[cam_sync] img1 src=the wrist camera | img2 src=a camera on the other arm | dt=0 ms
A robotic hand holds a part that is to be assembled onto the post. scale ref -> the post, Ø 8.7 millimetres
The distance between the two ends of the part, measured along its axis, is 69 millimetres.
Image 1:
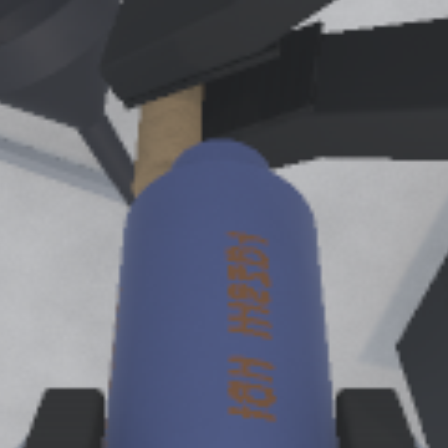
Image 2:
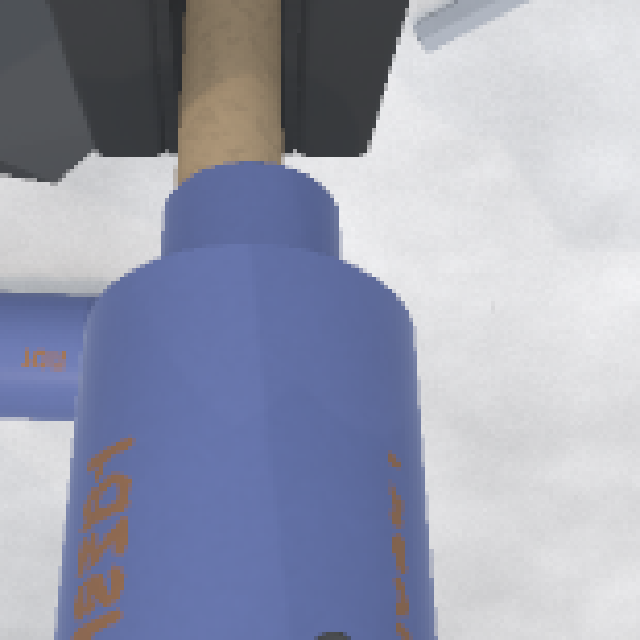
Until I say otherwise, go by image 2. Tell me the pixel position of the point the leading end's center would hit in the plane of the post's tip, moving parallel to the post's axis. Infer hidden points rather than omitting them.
(251, 213)
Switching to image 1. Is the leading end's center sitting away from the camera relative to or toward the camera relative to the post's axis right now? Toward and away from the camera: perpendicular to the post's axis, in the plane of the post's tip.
toward
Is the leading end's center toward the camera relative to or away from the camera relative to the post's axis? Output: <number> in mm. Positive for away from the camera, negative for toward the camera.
-2
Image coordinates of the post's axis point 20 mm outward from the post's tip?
(160, 294)
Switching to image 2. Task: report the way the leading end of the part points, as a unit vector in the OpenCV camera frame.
[0.01, -0.73, 0.69]
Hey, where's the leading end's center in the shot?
(251, 215)
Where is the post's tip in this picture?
(226, 267)
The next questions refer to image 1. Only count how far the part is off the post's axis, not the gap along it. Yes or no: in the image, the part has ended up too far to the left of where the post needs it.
No
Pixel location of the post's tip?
(166, 188)
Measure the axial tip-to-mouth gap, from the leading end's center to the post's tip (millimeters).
0 mm
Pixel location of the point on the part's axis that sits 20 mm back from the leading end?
(220, 285)
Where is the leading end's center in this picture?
(220, 180)
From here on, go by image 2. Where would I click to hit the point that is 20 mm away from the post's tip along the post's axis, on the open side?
(220, 500)
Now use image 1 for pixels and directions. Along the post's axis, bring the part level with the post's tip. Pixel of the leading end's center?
(220, 179)
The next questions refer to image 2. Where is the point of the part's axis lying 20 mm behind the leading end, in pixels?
(248, 452)
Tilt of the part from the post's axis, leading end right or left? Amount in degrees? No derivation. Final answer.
0°
